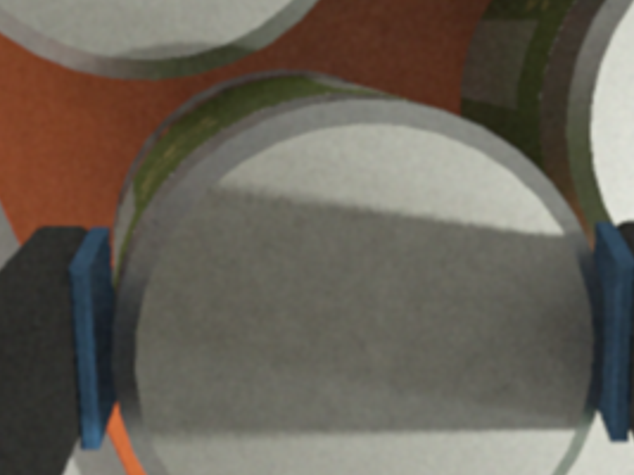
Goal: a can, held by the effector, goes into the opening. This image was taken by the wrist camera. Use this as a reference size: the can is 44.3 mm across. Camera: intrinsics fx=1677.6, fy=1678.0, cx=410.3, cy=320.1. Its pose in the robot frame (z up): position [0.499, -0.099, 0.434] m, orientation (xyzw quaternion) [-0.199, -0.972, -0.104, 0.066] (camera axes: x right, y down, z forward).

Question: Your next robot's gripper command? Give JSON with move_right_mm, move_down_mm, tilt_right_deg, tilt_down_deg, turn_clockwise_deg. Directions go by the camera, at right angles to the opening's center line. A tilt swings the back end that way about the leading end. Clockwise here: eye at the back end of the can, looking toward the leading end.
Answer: {"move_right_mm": 0.3, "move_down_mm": 0.2, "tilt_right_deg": 0, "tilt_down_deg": 0, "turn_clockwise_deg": 0}
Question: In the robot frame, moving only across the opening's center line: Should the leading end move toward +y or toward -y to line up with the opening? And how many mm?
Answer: 0 mm
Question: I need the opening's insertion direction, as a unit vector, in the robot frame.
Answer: [0.00, 0.00, -1.00]
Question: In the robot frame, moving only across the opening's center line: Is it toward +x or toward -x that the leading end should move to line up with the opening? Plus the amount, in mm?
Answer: 0 mm
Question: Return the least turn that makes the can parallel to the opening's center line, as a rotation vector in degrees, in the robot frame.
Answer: [0, 0, 0]
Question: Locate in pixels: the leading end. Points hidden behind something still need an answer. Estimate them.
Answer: (292, 251)
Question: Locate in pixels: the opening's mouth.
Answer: (288, 244)
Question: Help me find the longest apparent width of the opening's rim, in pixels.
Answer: 347
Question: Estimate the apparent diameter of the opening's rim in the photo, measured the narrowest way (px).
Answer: 341
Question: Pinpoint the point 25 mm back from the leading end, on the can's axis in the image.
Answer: (315, 282)
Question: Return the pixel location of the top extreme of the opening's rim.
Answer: (286, 69)
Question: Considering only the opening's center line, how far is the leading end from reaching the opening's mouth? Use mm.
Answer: Unclear when looking along the axis: about 0 to 21 mm. A look from the side would settle it.
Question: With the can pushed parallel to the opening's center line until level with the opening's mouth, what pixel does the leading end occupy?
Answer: (286, 243)
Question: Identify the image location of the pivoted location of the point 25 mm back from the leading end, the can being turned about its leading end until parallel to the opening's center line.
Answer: (315, 282)
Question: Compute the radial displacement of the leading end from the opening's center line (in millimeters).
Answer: 0
